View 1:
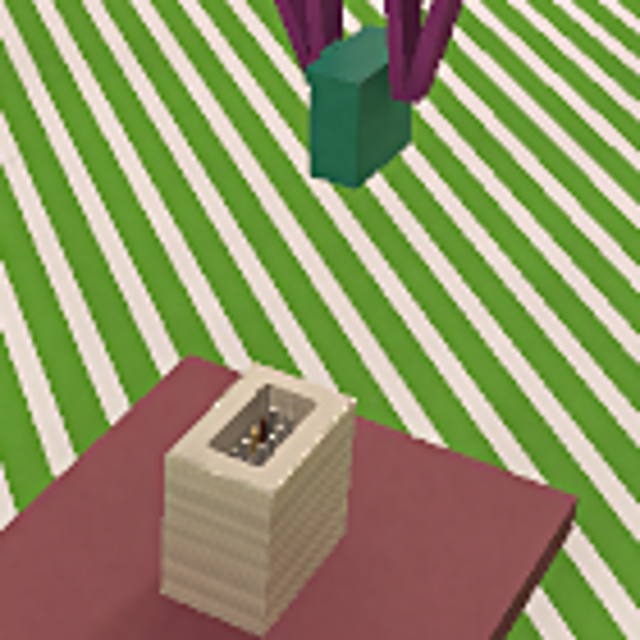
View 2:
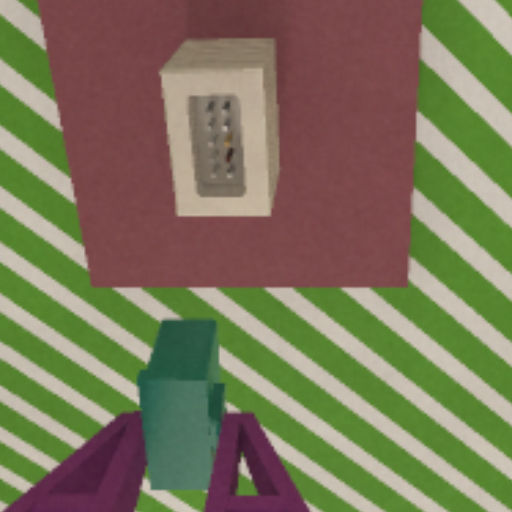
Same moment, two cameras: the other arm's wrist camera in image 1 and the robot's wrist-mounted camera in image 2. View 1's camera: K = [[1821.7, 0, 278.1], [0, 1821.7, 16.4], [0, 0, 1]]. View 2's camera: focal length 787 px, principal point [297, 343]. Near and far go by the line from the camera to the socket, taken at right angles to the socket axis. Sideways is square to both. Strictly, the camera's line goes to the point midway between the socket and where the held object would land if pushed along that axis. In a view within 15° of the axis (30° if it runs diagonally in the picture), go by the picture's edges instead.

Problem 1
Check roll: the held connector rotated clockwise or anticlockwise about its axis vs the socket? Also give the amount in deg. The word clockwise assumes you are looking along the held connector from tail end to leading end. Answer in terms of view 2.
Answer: clockwise, 2°
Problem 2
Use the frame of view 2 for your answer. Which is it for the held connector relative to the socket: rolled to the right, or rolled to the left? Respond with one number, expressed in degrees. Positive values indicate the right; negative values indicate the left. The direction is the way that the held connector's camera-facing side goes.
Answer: +2
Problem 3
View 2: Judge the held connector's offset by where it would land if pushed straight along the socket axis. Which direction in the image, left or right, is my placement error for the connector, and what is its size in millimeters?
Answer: Right, 7.1 mm
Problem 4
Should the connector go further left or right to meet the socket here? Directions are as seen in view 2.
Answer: left
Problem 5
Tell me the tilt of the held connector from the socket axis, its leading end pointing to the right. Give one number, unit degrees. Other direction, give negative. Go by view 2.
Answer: -2
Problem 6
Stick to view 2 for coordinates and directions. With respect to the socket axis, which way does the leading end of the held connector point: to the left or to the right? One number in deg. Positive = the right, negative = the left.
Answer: -2
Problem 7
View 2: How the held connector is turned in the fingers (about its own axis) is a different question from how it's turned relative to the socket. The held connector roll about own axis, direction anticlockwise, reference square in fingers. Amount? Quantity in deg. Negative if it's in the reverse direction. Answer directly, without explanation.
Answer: 0
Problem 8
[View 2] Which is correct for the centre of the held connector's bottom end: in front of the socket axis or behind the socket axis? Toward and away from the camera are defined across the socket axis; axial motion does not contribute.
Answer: behind
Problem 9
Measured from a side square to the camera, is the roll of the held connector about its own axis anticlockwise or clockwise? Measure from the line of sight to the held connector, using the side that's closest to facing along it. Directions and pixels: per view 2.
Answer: anticlockwise
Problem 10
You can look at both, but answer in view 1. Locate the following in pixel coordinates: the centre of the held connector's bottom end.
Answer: [359, 160]
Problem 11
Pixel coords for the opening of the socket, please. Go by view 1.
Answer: [263, 423]
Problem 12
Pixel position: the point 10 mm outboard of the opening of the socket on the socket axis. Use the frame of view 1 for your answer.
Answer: [267, 358]
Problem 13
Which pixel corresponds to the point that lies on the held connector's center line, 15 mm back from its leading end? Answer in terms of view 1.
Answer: [363, 55]
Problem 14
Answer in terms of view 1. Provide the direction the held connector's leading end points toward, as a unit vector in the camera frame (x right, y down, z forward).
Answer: [-0.01, 0.92, 0.39]
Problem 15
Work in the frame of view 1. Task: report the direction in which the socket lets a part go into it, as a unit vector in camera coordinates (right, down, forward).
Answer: [-0.05, 0.91, 0.41]
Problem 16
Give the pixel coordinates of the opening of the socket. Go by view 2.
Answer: [217, 147]
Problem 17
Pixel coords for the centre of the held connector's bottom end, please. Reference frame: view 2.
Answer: [192, 366]
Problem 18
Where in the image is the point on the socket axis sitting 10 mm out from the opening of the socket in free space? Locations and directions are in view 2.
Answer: [207, 170]
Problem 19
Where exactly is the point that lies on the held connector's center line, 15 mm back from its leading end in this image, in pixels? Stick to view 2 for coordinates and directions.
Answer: [177, 435]
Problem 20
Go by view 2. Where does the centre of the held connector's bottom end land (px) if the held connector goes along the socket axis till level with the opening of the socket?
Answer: [221, 270]
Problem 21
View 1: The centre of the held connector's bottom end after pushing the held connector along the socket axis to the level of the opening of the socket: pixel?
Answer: [345, 346]
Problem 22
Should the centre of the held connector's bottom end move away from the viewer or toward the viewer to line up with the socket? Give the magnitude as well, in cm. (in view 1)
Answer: toward, 1.87 cm
